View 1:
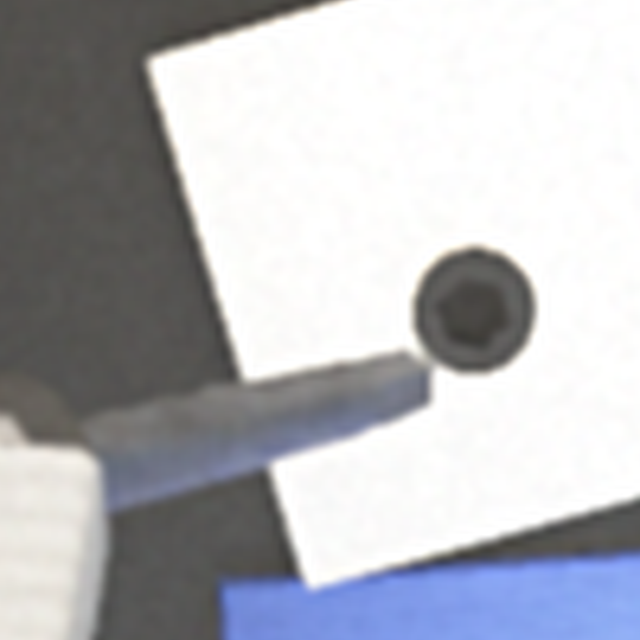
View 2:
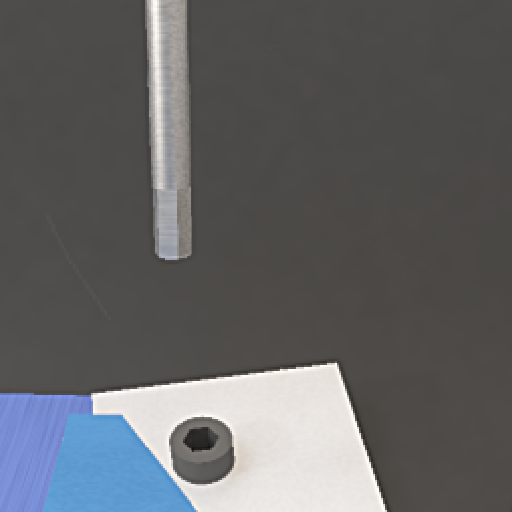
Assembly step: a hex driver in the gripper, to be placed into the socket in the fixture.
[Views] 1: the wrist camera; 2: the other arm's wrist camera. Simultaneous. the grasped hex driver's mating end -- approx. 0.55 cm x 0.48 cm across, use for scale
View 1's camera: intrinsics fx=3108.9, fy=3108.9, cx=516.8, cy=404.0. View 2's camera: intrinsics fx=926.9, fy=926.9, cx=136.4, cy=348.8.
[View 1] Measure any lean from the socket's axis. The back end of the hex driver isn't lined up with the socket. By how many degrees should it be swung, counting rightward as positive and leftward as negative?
+21°

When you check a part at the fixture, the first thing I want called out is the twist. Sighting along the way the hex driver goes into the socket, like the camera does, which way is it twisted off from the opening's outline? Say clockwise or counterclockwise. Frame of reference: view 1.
clockwise

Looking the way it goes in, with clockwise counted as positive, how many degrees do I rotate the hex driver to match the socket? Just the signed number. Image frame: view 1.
-19

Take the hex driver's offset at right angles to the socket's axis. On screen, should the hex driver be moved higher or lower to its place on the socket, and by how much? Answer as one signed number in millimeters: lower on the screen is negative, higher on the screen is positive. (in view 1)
+2 mm

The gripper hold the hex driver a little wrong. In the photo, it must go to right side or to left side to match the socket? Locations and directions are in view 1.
Right side
